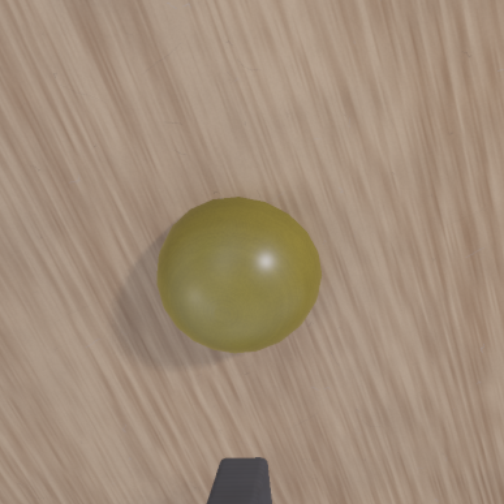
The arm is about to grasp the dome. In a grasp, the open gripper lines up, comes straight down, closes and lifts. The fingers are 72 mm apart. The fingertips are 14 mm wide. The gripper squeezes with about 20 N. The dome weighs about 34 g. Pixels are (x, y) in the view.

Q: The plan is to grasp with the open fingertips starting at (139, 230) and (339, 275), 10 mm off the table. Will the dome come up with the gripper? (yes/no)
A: yes
